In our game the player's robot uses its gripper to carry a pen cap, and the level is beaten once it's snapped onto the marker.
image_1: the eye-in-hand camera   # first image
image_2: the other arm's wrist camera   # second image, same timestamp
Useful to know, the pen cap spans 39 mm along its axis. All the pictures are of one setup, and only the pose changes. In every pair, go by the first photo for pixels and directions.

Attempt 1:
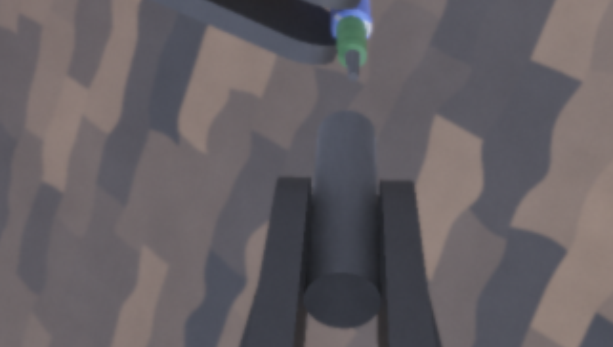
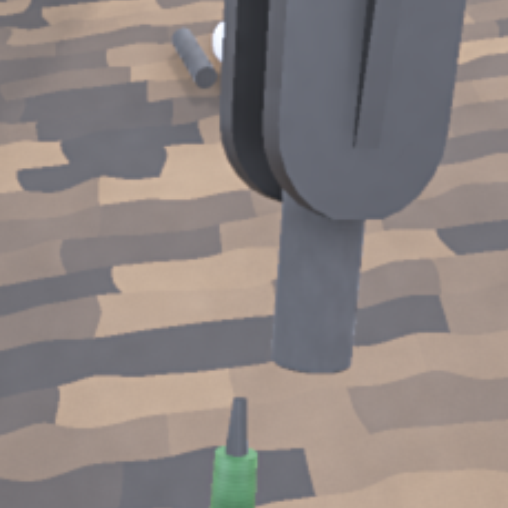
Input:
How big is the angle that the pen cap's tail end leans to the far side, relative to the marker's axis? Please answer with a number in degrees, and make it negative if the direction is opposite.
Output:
-1.2

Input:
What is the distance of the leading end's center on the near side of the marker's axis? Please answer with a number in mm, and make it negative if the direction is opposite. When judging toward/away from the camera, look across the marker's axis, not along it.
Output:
-9
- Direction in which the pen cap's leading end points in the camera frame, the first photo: [0.04, -0.45, 0.89]
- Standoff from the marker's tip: 5 mm

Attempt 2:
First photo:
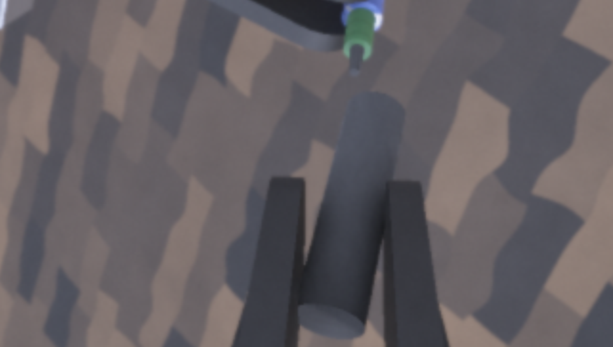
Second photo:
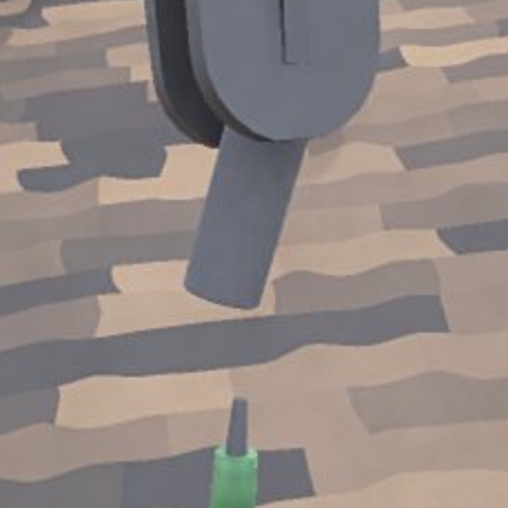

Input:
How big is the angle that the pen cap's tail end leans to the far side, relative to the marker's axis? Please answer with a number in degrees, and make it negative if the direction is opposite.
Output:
+10.8

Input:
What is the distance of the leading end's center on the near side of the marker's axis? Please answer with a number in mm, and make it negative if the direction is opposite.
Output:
+2
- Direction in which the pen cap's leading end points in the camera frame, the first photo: [0.22, -0.68, 0.69]
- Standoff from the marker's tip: 12 mm

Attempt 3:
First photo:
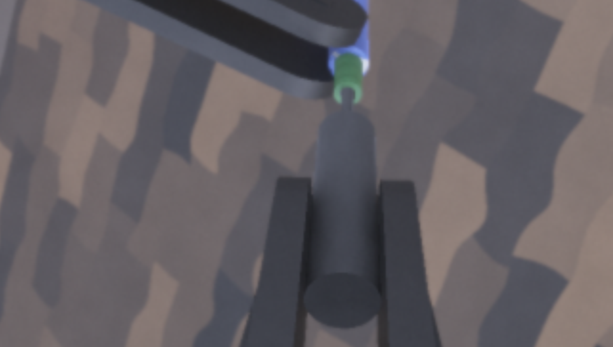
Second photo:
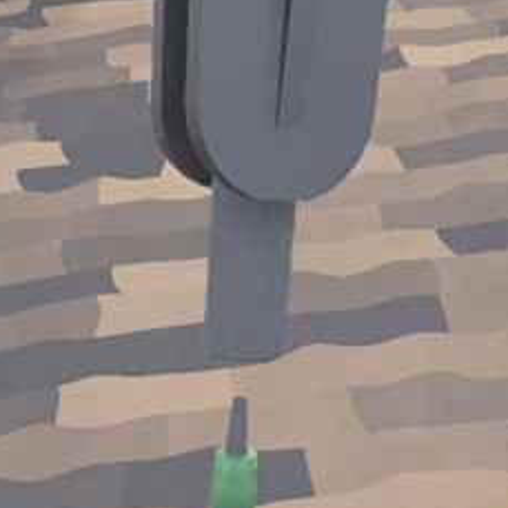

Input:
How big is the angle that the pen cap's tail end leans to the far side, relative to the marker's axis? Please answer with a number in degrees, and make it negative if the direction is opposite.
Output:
0.0

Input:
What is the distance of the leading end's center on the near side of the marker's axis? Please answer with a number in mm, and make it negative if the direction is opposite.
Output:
0
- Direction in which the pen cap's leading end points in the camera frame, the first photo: [0.04, -0.45, 0.89]
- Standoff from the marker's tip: 6 mm

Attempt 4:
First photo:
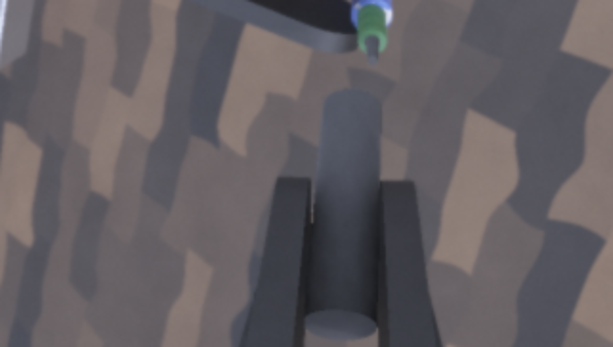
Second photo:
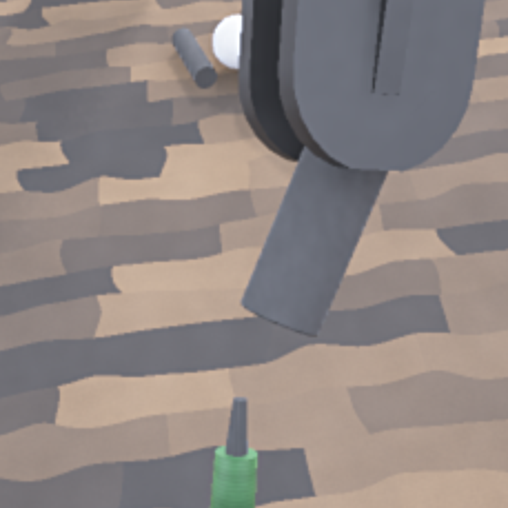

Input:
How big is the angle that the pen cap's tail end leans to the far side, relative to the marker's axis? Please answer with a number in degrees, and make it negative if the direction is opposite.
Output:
+18.7

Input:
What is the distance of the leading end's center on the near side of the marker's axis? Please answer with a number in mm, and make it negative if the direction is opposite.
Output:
-3
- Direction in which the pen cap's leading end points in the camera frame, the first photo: [0.07, -0.71, 0.70]
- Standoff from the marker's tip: 11 mm

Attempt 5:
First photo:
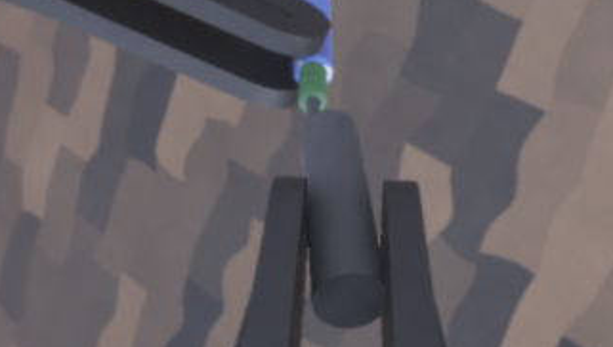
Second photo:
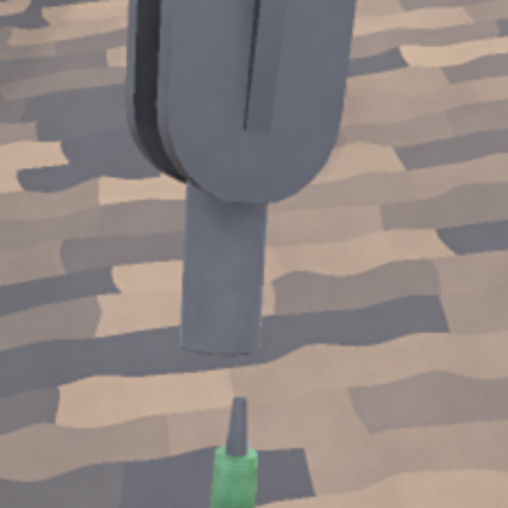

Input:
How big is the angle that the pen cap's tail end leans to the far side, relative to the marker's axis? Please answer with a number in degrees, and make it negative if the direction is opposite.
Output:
+0.3

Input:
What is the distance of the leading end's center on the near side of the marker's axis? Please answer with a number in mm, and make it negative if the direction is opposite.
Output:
+2
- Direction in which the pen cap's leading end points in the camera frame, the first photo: [-0.07, -0.46, 0.89]
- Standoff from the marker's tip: 6 mm

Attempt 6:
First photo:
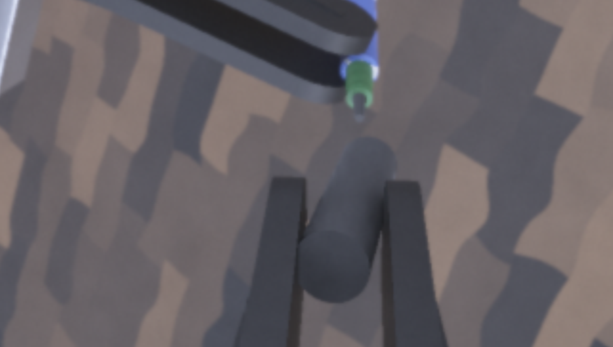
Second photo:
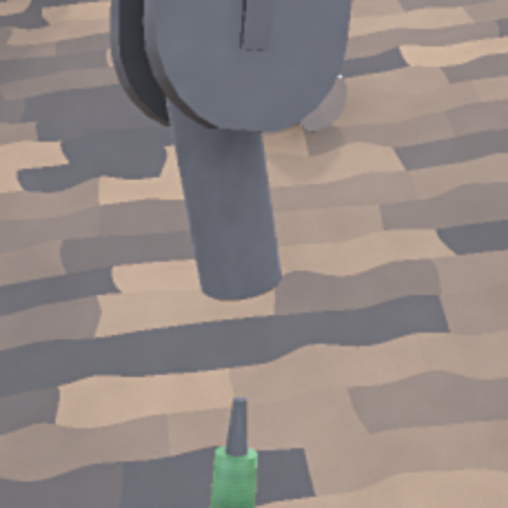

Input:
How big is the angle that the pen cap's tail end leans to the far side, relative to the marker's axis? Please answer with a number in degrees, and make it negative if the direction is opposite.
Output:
-16.9

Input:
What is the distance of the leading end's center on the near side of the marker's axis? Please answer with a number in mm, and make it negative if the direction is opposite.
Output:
0
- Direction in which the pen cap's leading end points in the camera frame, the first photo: [0.19, -0.17, 0.97]
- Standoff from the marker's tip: 15 mm
